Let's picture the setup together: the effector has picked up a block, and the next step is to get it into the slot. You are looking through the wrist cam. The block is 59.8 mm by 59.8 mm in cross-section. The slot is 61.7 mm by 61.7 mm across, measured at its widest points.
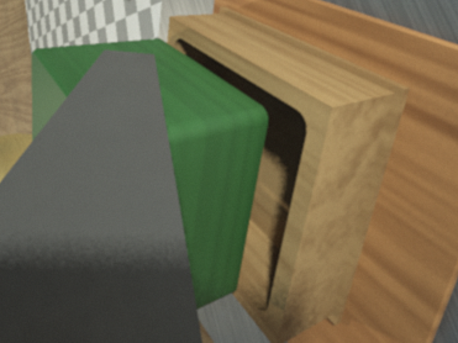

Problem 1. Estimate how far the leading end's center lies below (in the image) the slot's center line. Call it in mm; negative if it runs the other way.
-4.2
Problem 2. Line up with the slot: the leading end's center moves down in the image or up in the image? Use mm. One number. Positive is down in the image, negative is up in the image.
4.2
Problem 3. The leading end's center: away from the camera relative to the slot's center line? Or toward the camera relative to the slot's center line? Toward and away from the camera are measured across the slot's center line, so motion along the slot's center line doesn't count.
Away
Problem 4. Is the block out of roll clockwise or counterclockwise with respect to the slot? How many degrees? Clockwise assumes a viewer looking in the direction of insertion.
0°
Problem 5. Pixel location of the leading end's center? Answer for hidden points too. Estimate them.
x=194, y=153
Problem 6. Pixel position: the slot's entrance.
x=215, y=161
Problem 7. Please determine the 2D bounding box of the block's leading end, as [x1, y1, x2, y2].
[146, 38, 269, 291]
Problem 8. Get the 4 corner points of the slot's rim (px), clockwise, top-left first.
x=175, y=34, x=310, y=117, x=265, y=318, x=159, y=188
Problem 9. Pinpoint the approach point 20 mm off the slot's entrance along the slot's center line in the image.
x=158, y=177
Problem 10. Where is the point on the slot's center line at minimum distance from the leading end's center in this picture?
x=210, y=163
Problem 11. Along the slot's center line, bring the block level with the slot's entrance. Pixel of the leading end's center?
x=199, y=151
